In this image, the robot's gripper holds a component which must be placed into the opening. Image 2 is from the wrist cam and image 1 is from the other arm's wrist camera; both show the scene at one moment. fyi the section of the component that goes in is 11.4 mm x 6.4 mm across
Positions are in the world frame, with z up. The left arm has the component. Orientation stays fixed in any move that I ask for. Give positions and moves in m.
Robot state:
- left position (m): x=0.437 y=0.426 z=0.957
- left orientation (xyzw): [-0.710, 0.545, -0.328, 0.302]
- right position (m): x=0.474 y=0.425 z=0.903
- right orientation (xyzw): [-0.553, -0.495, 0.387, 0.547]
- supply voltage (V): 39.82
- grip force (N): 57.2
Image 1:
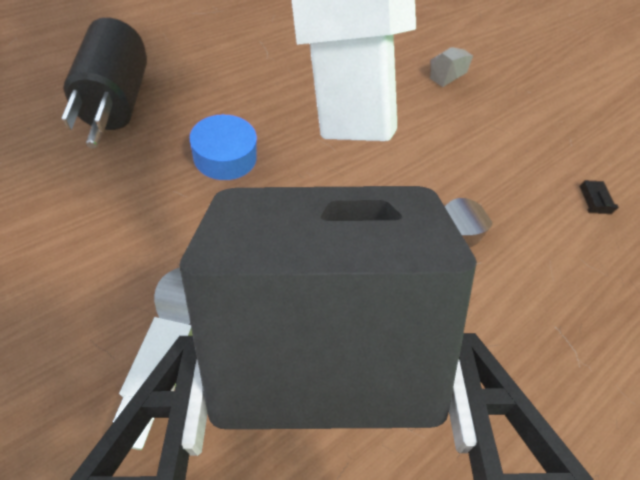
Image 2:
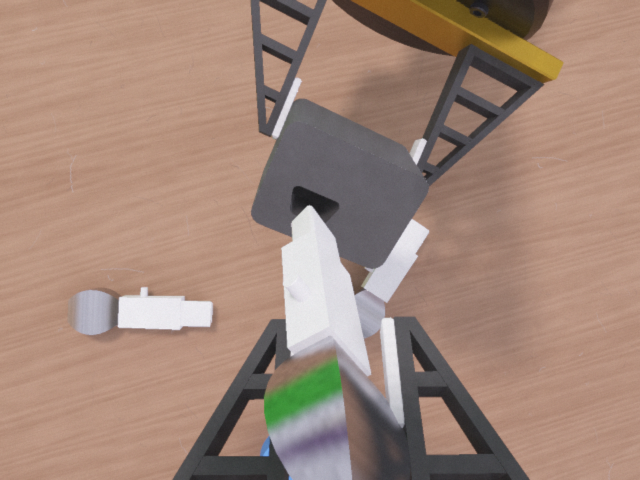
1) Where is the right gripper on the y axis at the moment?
0.425

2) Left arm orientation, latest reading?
[-0.710, 0.545, -0.328, 0.302]

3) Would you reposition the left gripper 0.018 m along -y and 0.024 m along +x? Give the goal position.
x=0.461 y=0.408 z=0.957
